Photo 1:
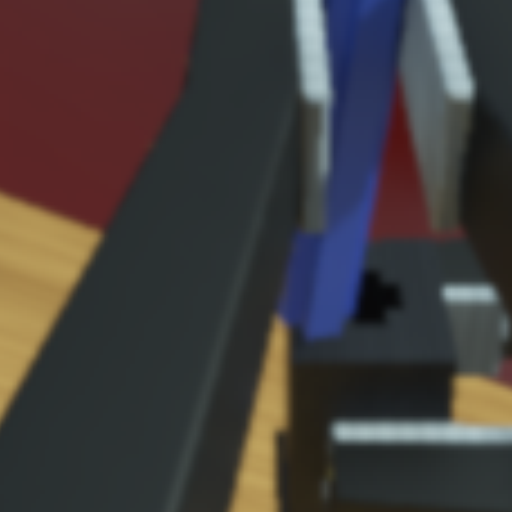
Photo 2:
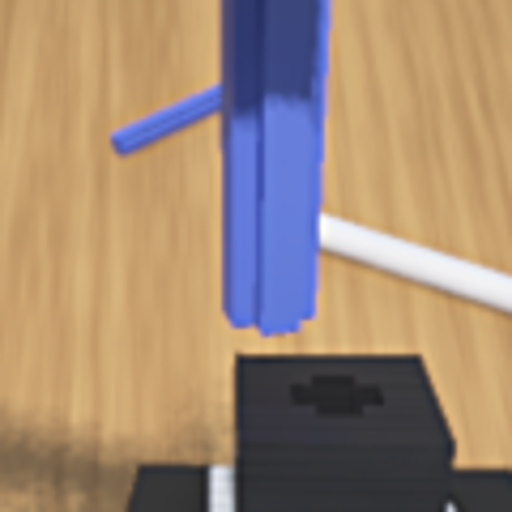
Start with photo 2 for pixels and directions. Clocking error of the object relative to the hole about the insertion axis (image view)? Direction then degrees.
CCW 15 deg
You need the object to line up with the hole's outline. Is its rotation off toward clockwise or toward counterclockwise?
It's off toward counterclockwise.
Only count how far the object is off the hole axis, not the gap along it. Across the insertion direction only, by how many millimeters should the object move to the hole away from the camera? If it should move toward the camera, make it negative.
-6.6 mm
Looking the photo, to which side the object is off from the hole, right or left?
Left
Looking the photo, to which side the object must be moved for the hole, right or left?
Right
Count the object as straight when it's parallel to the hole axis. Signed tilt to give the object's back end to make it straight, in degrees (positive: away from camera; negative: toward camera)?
+6°
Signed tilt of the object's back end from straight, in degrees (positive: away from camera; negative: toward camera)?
-6°
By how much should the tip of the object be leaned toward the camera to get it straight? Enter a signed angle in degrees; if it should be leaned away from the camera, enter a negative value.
6°
